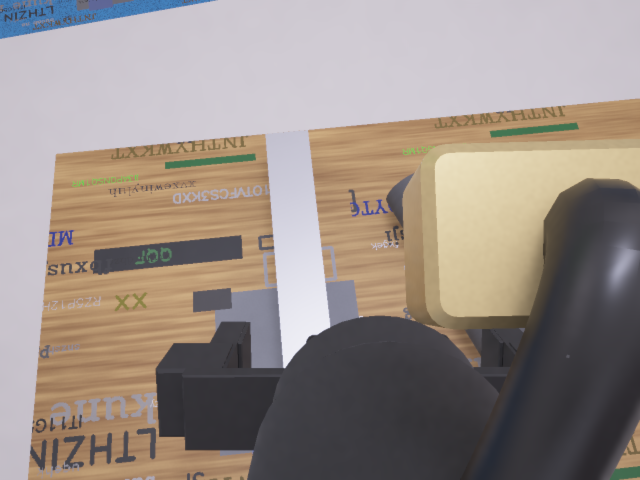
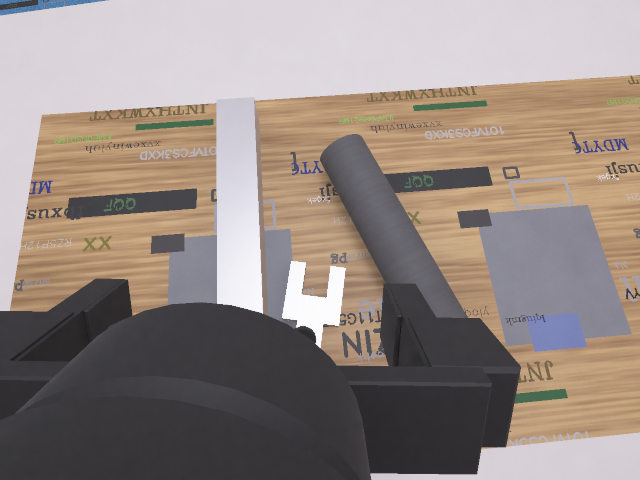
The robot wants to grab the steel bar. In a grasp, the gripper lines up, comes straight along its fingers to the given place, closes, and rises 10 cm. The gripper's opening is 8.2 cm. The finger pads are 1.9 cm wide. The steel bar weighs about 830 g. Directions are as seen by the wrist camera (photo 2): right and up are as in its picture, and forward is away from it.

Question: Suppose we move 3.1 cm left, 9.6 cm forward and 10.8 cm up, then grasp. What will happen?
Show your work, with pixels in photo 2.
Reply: Open fingertips: (159, 90) and (301, 93)
Their height above the table: 6.0 cm
Way in: clear.
Between the pads: nothing. They close 3.3 cm short of it.
Answer: The fingers miss it, and close on air.

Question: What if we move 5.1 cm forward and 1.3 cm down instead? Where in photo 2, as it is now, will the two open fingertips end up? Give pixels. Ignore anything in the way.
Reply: (185, 314) and (363, 317)

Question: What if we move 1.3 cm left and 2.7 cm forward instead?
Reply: (131, 294) and (337, 298)

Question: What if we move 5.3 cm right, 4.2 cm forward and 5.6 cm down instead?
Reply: (301, 416) and (488, 419)

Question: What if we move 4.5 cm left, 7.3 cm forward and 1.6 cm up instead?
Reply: (113, 250) and (272, 253)
